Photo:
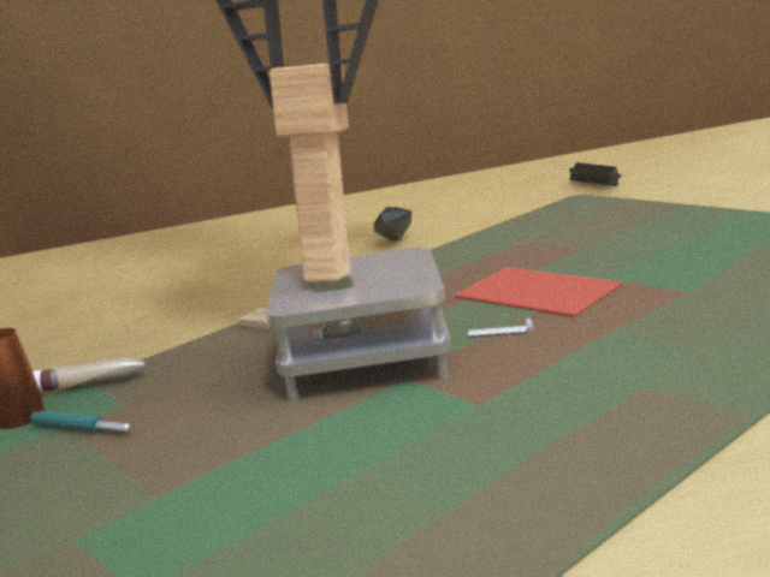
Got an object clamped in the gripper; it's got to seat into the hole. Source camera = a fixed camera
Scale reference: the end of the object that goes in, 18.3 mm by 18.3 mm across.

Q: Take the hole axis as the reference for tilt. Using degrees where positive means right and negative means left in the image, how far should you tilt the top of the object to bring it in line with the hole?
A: -4°
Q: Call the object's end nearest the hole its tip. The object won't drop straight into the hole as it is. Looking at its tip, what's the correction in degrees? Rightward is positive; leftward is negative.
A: +4°
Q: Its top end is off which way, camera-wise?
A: Away from the camera.
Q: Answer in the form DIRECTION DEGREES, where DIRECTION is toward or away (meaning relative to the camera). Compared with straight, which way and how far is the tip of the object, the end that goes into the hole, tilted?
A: toward 5
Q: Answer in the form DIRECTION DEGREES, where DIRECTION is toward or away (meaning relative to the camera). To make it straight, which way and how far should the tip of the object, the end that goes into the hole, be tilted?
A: away 5
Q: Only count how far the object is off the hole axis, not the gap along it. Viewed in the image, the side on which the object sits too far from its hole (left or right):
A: Left
